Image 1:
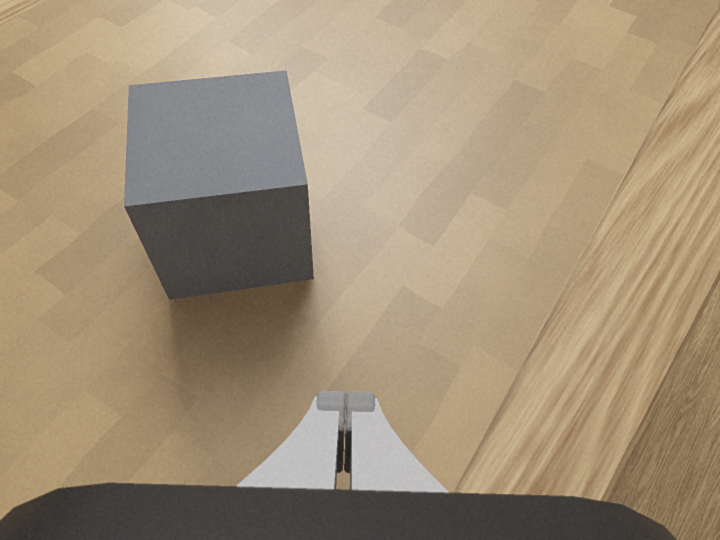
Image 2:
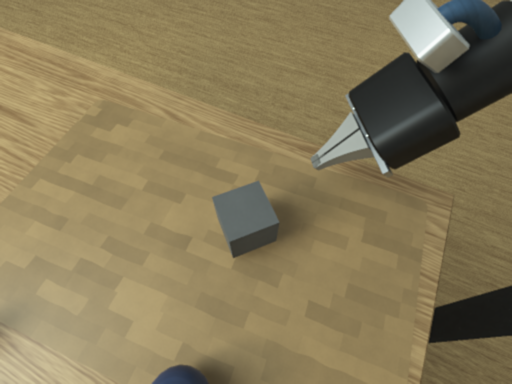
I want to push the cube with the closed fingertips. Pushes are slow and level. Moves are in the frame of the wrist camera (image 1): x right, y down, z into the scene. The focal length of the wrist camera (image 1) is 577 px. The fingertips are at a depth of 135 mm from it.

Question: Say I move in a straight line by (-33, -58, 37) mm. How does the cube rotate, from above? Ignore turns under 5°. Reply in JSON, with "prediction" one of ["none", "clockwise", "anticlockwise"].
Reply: {"prediction": "none"}

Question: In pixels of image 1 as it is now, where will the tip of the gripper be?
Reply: (237, 186)

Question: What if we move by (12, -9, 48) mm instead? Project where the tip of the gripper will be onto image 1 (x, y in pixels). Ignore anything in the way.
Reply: (388, 344)

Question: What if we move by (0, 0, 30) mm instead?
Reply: (348, 384)
